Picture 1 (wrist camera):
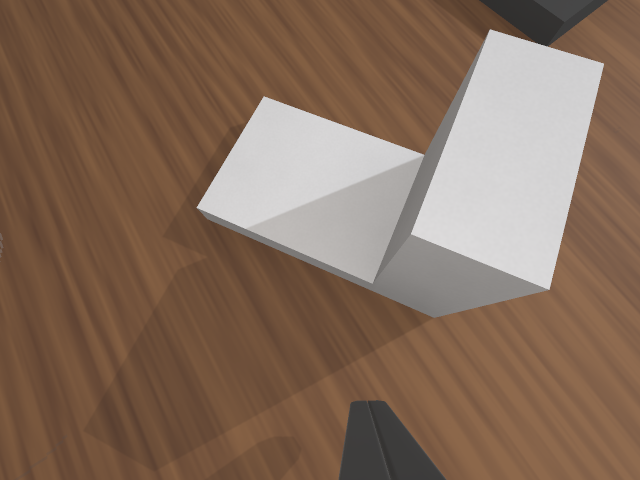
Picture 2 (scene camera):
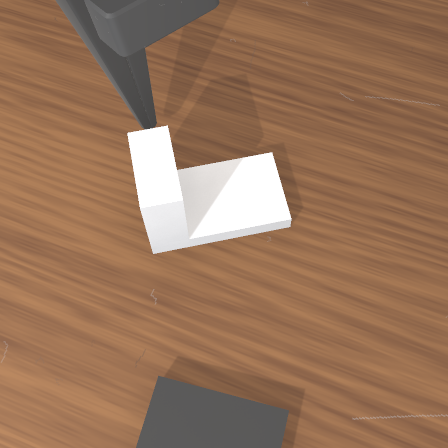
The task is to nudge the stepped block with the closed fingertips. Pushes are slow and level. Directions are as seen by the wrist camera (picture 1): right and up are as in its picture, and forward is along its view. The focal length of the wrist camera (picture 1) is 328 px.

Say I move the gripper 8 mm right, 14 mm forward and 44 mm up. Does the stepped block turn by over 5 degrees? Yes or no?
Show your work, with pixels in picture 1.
The push goes from [367, 409] to [388, 235].
In picture 1, it goes mostly up.
The center of mass is at [399, 198]. Projected to the push's height, it's at [396, 205].
The push's line passes through the center of mass.
Pushing up, through the center of mass, slides it with almost no turn.
Answer: No
